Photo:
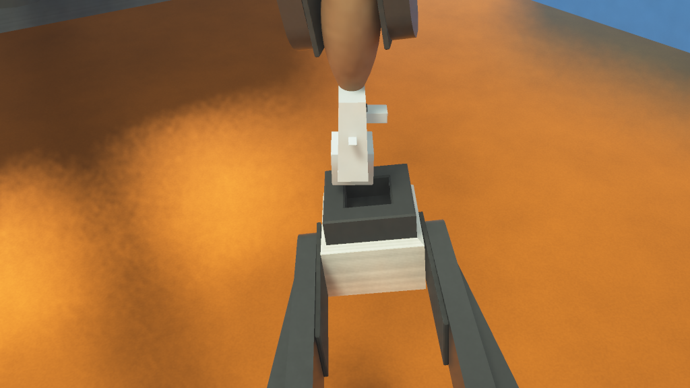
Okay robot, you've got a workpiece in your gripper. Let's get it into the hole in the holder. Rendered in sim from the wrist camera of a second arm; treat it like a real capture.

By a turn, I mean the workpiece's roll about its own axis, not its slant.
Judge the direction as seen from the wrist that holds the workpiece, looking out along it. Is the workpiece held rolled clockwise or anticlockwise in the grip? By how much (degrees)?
10.5 degrees anticlockwise
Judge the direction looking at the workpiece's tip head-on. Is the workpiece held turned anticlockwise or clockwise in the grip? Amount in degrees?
10.5 degrees clockwise
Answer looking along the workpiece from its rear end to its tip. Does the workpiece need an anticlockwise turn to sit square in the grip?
No
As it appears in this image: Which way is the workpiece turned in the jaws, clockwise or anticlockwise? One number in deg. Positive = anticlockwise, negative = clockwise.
+10.5
